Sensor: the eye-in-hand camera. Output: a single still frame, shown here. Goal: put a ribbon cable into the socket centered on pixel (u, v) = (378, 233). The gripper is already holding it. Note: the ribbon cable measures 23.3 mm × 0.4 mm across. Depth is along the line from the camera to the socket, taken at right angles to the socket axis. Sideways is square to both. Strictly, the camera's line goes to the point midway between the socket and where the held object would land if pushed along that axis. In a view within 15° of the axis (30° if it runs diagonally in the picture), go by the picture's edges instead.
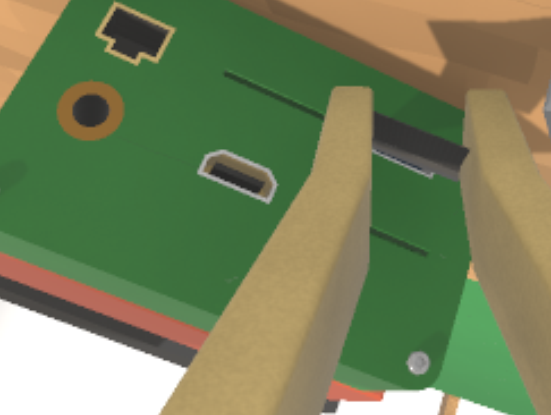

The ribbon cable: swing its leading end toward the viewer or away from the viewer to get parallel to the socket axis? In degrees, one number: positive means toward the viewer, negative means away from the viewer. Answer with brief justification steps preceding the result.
Leading end at (409, 162)
30 mm back along its center line: (417, 131)
If it were straight, that would be at (463, 124)
The difference has a component of 39.0 px toward the viewer
At about 4.62 px/mm, that's 39.0 / 4.62 = 8.4 mm
Its tail end leans asin(8.4 / 30) = 16° that way, so its leading end points away from the viewer
Answer: +16

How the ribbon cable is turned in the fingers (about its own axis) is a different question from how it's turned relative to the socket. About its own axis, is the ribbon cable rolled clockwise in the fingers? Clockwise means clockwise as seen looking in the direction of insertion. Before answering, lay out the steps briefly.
Across its leading end, its midline runs from (363, 143) to (455, 180)
Square in the fingers, that would run from (359, 161) to (458, 162)
So it's rolled about 21° clockwise
Answer: Yes

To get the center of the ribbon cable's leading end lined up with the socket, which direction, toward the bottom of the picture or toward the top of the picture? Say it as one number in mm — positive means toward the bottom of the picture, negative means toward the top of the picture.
+9.7

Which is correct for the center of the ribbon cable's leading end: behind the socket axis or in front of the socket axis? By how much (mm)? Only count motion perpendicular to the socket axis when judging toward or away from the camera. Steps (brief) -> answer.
Leading end at (409, 162), socket at (378, 233)
Gap along the axis ≈ 3.1 mm
Pushed straight in, it lands at (404, 165)
Its miss has a component of 56.4 px away from the viewer
Scale that way ≈ 4.2 px/mm
Offset = 56.4 / 4.2 = 13.4 mm
Answer: Behind, 13.4 mm

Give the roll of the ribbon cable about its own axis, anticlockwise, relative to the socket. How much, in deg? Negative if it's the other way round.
-2

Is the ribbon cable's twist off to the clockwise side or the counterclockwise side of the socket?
clockwise
